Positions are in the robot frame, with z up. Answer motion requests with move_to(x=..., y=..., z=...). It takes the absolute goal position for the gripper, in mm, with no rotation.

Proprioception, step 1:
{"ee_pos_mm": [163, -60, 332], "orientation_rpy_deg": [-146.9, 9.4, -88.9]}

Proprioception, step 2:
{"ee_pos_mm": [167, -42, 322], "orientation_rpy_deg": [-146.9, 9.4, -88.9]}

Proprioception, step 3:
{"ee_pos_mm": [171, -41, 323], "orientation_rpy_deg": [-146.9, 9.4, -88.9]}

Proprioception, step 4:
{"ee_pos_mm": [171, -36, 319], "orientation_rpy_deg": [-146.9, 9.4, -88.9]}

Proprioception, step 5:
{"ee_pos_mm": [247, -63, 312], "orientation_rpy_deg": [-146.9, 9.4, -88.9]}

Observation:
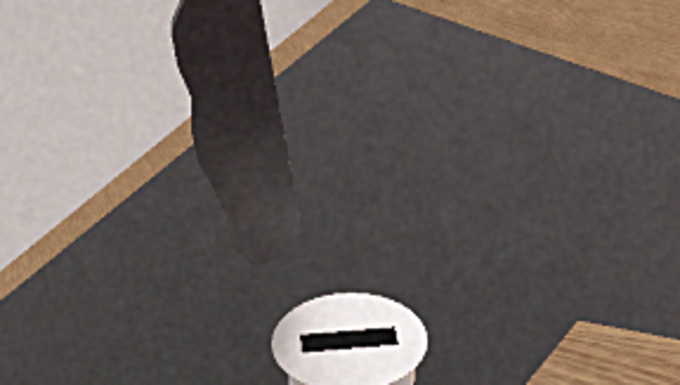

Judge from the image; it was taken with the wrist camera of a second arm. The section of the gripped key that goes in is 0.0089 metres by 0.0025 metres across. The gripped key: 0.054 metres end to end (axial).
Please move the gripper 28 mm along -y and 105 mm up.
move_to(x=247, y=-91, z=417)
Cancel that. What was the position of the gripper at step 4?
[171, -36, 319]
